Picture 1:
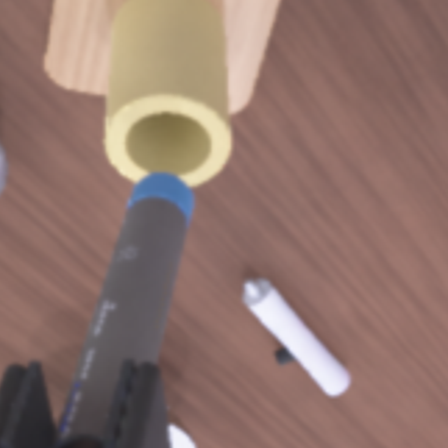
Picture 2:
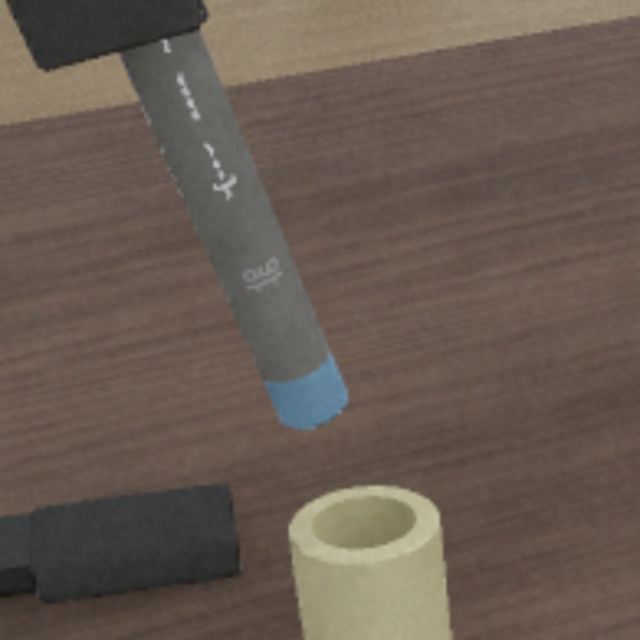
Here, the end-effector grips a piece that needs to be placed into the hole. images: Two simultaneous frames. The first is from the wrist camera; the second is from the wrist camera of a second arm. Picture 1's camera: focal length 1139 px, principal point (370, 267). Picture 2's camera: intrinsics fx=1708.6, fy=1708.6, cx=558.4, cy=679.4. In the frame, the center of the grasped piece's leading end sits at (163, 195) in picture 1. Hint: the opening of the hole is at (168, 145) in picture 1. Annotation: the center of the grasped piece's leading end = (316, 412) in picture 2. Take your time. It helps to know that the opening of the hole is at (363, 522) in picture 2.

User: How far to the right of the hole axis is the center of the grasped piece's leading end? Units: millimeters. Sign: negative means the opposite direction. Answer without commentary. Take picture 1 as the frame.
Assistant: -0.7
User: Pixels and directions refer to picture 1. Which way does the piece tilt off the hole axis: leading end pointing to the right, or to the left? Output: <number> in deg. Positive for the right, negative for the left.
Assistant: 8
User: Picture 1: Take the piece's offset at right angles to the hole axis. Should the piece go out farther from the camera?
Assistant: Yes
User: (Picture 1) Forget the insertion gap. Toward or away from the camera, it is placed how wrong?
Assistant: Too much toward the camera
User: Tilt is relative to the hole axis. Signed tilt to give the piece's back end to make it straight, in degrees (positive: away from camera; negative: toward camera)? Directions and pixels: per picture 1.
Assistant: +12°
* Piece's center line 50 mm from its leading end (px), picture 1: (110, 387)
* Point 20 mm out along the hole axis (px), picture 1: (167, 221)
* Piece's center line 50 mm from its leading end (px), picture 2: (179, 90)
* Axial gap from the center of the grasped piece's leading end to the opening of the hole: 18.7 mm
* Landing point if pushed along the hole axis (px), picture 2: (331, 522)
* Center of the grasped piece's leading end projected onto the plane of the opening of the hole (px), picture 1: (164, 124)
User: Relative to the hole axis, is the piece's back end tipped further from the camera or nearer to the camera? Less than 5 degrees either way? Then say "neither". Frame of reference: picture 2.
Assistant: neither
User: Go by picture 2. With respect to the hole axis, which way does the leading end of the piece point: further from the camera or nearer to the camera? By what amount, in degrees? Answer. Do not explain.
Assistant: Further, 4 degrees
